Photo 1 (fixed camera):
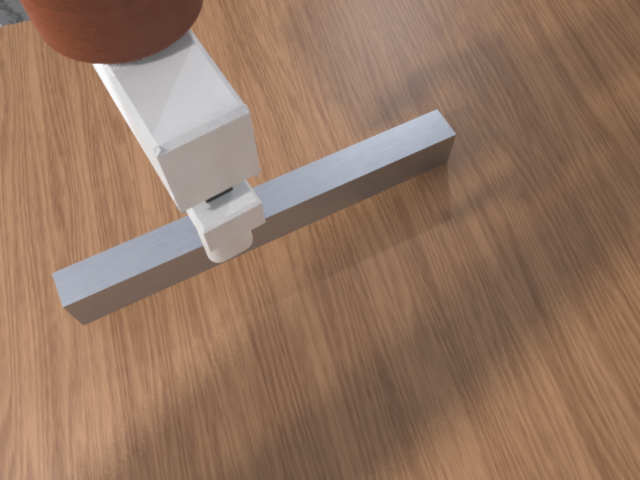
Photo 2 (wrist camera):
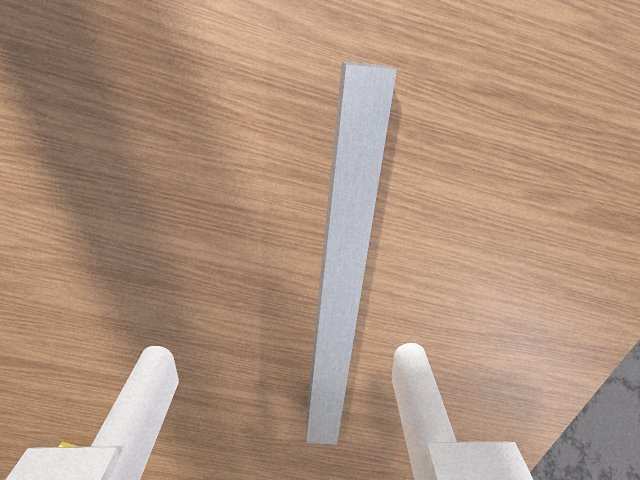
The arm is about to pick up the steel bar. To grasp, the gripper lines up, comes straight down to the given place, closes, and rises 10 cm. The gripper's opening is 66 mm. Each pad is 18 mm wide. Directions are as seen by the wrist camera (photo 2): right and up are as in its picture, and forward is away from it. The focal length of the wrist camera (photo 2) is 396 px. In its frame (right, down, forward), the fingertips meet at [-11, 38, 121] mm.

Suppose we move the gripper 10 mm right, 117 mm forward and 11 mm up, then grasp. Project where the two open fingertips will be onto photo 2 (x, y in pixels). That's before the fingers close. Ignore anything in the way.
[263, 285] and [373, 284]

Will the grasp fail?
No

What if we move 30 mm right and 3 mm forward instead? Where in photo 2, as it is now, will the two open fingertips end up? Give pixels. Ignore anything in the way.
[276, 363] and [487, 361]

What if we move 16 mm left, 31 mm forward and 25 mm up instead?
[164, 276] and [336, 275]

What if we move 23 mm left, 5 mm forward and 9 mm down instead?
[112, 389] and [318, 387]

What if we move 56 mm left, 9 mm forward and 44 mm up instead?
[17, 223] and [218, 222]
